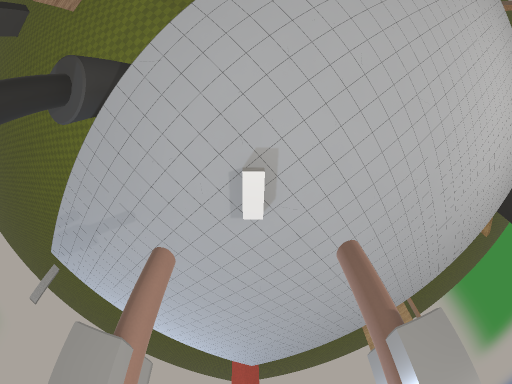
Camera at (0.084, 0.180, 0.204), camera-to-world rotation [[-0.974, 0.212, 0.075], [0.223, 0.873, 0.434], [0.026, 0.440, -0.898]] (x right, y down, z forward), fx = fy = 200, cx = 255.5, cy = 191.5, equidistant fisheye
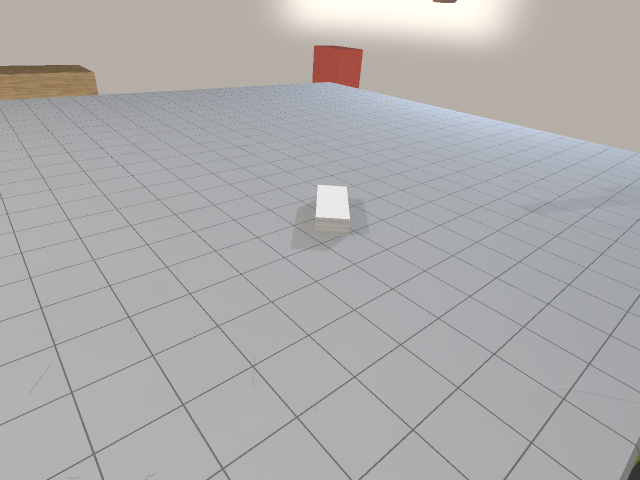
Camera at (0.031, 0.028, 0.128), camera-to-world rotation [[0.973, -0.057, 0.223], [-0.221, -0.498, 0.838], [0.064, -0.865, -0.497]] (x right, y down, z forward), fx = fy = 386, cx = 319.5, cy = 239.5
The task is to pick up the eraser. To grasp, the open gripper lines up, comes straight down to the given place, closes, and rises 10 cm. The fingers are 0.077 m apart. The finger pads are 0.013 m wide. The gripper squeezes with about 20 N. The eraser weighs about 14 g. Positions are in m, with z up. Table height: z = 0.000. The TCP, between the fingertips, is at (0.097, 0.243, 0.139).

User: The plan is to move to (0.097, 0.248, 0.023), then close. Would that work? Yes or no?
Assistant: No

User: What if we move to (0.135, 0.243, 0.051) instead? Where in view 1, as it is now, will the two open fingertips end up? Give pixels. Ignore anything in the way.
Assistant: (168, 192) and (254, 189)

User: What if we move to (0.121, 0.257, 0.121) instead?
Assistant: (160, 255) and (286, 255)

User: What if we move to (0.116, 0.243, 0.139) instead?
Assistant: (144, 259) and (297, 260)

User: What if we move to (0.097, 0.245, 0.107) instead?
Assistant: (191, 222) and (318, 217)

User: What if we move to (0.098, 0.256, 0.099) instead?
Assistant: (199, 229) and (314, 224)

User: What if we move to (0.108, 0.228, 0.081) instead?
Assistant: (179, 184) and (290, 180)

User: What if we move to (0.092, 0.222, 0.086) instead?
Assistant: (194, 173) and (313, 169)

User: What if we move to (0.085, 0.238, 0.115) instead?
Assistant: (203, 216) and (341, 210)
